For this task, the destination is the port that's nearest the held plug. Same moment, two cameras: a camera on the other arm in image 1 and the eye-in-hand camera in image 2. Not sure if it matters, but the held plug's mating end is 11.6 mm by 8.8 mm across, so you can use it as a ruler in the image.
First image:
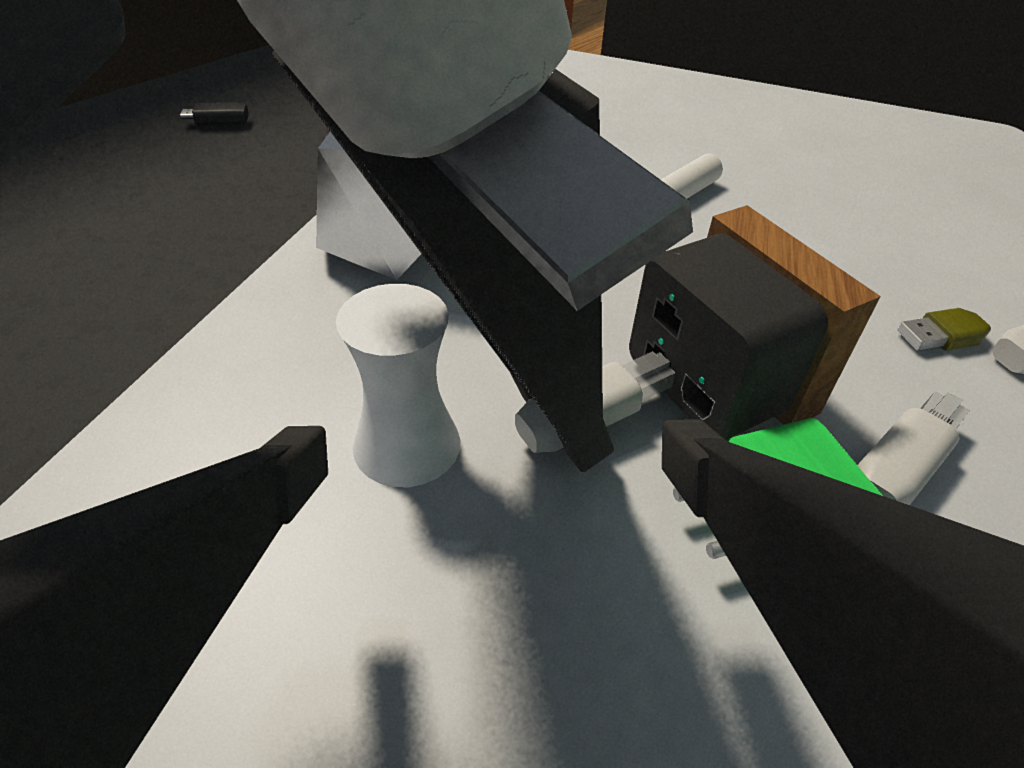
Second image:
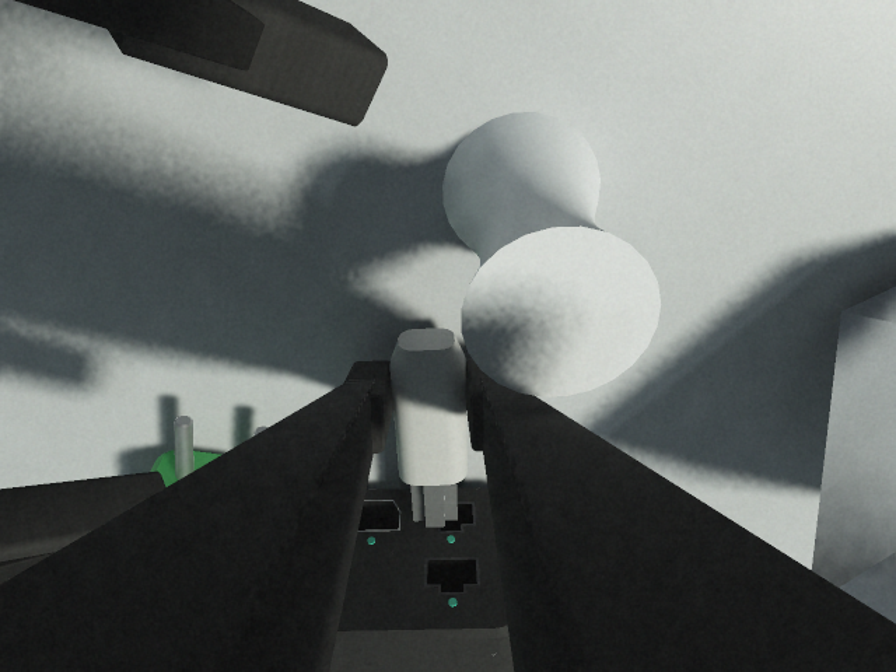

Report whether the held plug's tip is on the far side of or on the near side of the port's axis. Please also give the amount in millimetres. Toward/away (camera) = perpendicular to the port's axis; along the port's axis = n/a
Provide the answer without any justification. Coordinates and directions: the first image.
near side, 2.0 mm
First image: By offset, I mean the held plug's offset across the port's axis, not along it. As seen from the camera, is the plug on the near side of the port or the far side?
near
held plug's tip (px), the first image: x=662, y=368
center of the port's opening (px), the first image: x=656, y=360
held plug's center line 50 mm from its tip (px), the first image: x=534, y=428
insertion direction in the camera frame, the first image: [0.87, -0.33, 0.37]
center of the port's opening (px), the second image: x=450, y=514
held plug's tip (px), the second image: x=435, y=511
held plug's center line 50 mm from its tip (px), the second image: x=427, y=351
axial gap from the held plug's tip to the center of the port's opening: 0.4 mm
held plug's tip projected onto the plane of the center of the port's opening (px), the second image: x=435, y=513
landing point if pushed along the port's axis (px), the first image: x=663, y=368
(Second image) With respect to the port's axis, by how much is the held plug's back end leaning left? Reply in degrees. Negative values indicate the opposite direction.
1.2
